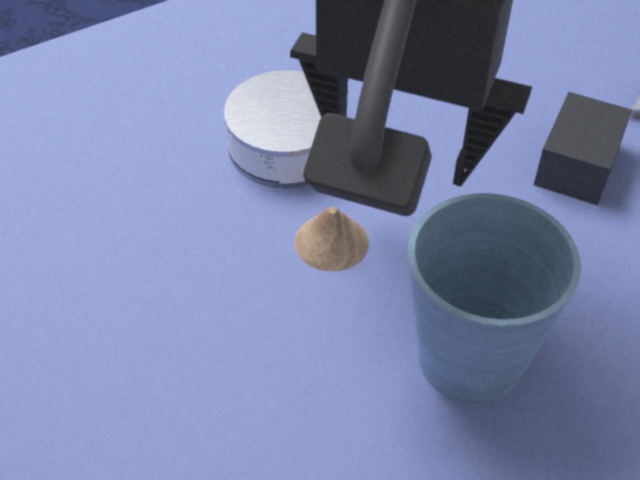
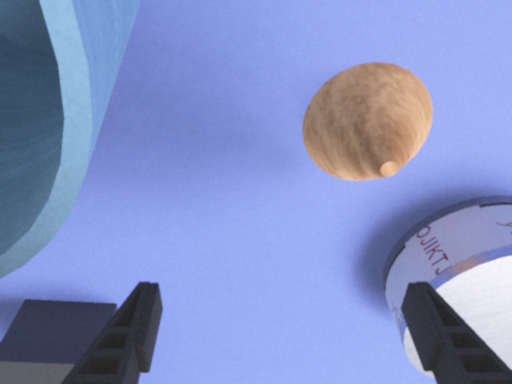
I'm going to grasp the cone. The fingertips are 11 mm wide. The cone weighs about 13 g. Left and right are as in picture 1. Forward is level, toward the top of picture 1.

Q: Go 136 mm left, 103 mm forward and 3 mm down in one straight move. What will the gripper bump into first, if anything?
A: Nothing
